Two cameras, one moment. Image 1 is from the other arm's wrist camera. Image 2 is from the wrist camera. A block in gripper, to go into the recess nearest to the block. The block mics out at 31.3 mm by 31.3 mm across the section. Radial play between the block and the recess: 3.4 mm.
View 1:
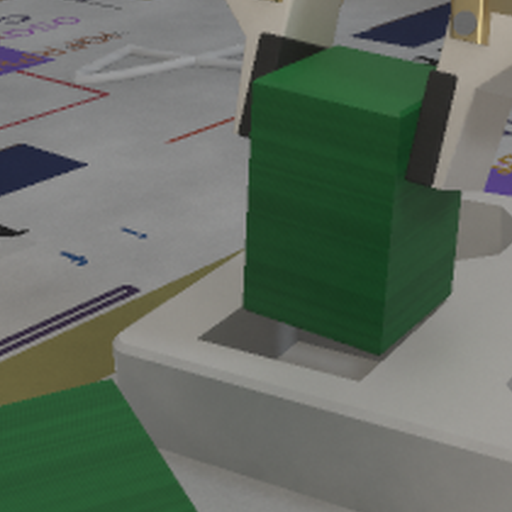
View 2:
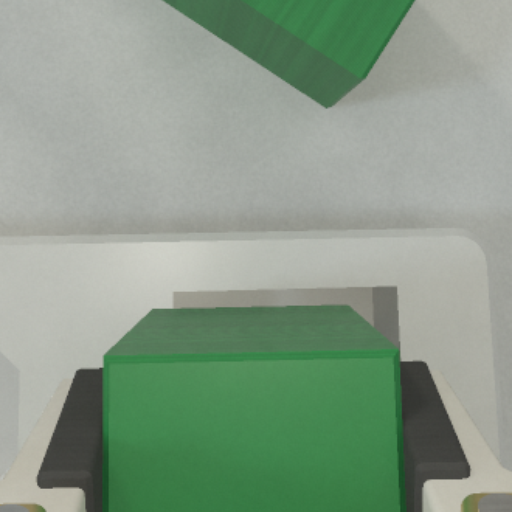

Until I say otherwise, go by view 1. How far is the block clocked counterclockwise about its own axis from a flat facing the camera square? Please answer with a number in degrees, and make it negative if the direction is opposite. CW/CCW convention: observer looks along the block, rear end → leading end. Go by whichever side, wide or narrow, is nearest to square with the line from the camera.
-28

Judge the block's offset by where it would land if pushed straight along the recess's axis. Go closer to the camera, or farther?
Farther.

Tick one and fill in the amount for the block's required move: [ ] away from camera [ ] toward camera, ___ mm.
Away from camera, 4.5 mm

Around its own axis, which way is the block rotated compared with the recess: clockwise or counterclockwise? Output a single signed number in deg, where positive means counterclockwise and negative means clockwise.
0

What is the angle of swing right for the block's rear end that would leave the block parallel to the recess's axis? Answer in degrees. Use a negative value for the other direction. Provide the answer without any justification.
-6

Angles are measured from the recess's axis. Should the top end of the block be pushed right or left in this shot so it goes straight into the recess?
Left.

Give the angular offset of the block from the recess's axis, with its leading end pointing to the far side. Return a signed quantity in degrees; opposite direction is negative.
+1
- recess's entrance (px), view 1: (324, 319)
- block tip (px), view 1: (348, 304)
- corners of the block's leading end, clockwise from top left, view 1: (247, 310), (323, 259), (446, 297), (378, 356)
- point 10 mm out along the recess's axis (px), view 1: (322, 276)
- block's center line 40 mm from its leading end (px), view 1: (362, 119)
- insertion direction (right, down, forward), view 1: [0.04, 0.95, 0.30]
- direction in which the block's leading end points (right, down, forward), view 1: [-0.06, 0.95, 0.32]
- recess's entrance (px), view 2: (289, 407)
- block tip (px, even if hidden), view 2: (252, 407)
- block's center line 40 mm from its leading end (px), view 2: (253, 484)
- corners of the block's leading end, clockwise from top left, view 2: (157, 313), (342, 309), (349, 505), (158, 509)
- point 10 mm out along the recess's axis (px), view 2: (298, 419)
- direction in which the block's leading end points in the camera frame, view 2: [0.00, 0.14, 0.99]
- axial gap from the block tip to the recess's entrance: 5.6 mm
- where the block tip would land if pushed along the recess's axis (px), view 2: (248, 401)
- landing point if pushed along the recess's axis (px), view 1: (349, 329)
